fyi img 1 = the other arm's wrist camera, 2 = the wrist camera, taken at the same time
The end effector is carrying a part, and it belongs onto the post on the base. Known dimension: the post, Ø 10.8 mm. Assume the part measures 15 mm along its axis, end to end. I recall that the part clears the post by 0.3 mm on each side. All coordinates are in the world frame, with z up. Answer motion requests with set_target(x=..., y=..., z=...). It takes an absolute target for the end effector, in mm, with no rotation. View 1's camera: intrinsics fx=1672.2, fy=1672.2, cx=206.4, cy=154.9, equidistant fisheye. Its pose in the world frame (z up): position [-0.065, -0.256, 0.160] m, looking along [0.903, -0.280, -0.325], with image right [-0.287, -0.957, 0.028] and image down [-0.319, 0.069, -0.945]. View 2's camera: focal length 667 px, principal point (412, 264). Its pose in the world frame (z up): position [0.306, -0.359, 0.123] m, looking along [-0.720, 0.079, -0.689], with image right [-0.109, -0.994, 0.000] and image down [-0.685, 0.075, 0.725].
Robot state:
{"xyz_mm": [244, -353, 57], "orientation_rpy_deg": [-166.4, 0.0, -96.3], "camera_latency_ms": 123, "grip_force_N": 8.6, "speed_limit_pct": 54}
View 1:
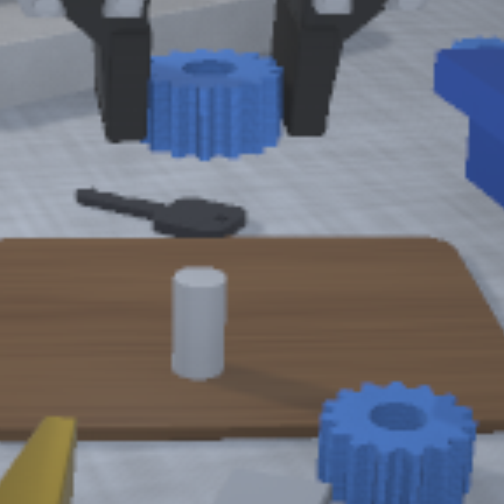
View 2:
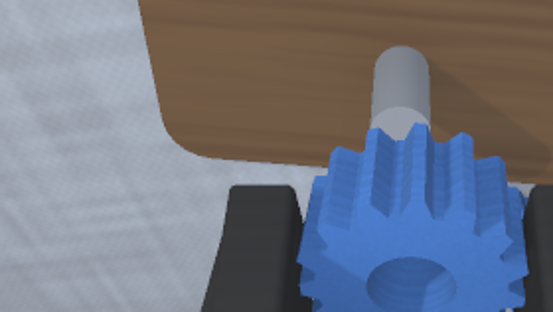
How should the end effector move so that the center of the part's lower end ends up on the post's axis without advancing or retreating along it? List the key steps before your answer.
Now at [244, -353, 57]
Move by [-6, 3, 0]
x: 244 - 6 = 238
y: -353 + 3 = -350
z: 57 + 0 = 57
So: set_target(x=238, y=-350, z=57)
